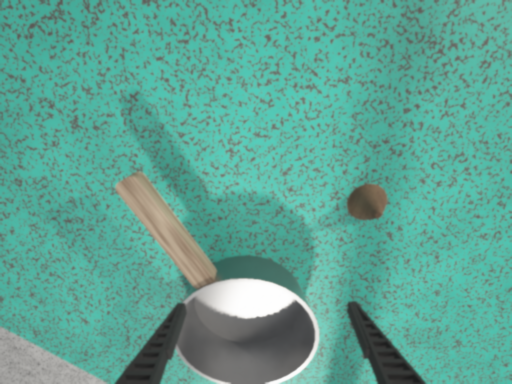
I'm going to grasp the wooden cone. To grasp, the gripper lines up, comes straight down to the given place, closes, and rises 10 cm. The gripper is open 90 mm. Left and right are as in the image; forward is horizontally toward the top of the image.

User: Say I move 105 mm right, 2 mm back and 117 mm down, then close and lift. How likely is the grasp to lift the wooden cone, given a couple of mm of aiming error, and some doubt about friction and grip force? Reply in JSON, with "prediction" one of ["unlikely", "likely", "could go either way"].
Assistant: {"prediction": "could go either way"}
